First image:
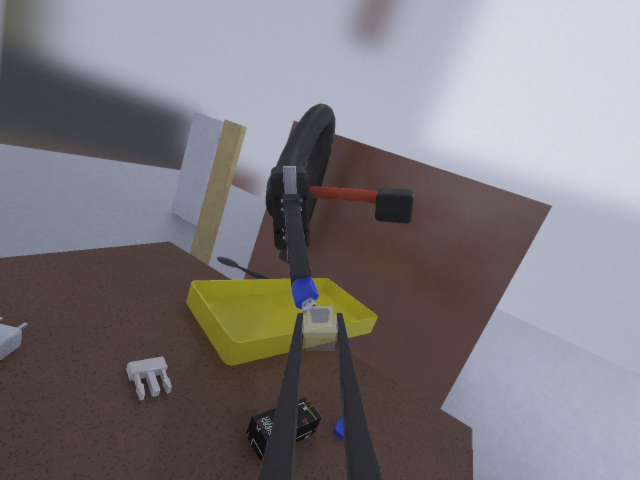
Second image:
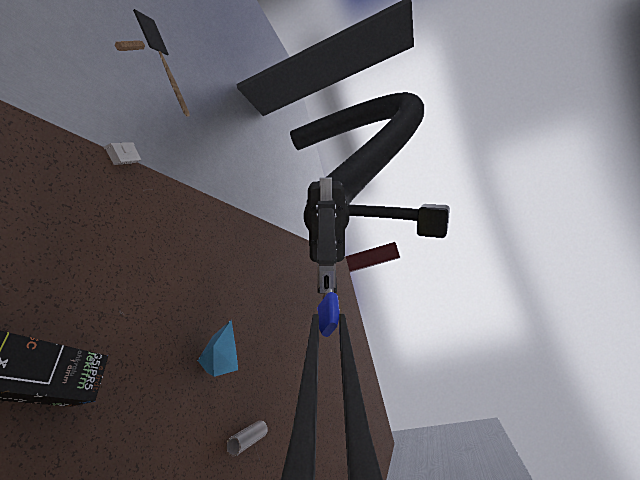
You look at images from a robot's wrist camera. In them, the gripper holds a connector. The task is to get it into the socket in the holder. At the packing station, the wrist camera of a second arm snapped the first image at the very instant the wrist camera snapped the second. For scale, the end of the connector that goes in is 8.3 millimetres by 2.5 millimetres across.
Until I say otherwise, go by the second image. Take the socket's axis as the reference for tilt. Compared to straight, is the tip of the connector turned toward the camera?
Yes

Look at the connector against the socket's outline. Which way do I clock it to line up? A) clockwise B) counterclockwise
B

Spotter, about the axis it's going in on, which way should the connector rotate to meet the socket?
Counterclockwise

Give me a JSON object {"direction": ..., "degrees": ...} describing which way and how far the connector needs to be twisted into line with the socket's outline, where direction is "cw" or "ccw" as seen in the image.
{"direction": "ccw", "degrees": 32}

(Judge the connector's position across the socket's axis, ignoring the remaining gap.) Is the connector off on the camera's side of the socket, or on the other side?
the other side

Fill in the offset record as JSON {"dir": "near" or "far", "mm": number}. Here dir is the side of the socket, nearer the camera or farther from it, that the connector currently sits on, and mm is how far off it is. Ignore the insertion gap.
{"dir": "far", "mm": 5.6}

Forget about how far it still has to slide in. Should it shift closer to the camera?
Yes

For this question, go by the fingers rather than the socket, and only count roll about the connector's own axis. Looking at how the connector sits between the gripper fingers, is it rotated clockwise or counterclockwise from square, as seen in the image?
Clockwise

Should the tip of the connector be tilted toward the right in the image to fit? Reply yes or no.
yes

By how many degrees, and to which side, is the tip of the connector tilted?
2° to the left

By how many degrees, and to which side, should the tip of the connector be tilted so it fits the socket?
2° to the right
